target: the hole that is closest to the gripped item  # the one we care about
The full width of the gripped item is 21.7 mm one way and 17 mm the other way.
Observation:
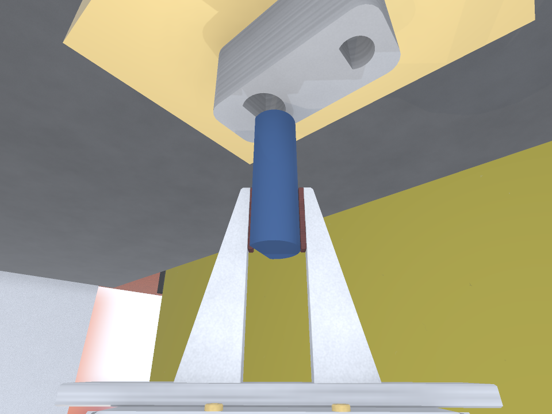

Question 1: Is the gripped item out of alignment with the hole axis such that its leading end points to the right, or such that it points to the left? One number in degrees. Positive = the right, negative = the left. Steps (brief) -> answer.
Leading end at (274, 125)
50 mm back along its center line: (273, 211)
If it were straight, that would be at (275, 213)
The difference has a component of 2.1 px to the left
At about 2.29 px/mm, that's 2.1 / 2.29 = 0.9 mm
Its tail end leans asin(0.9 / 50) = 1° that way, so its leading end points to the right
Answer: +1

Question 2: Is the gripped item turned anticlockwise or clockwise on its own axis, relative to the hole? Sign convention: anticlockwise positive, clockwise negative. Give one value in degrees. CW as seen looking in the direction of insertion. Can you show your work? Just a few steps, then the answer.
Across its leading end, its midline runs from (259, 130) to (289, 120)
Matched to the hole, that would run from (261, 132) to (287, 117)
So it's rolled about 12° clockwise
Answer: -12

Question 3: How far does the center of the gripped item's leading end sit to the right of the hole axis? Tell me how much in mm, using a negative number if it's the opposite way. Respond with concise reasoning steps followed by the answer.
Leading end at (274, 125), hole at (264, 110)
Gap along the axis ≈ 6.7 mm
Pushed straight in, it lands at (274, 115)
Its miss has a component of 9.9 px to the right
Scale that way ≈ 1.93 px/mm
Offset = 9.9 / 1.93 = 5.1 mm
Answer: +5.1

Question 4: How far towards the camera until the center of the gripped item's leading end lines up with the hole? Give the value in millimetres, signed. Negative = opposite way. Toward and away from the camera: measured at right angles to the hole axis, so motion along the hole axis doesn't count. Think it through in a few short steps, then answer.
Leading end at (274, 125), hole at (264, 110)
Gap along the axis ≈ 6.7 mm
Pushed straight in, it lands at (274, 115)
Its miss has a component of 5.6 px further from the camera
Scale that way ≈ 1.41 px/mm
Offset = 5.6 / 1.41 = 4.0 mm
Answer: +4.0

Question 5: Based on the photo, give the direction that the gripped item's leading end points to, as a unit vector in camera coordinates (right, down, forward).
[0.00, -0.88, 0.48]

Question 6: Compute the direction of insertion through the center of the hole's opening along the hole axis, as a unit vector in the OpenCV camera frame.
[-0.02, -0.89, 0.45]
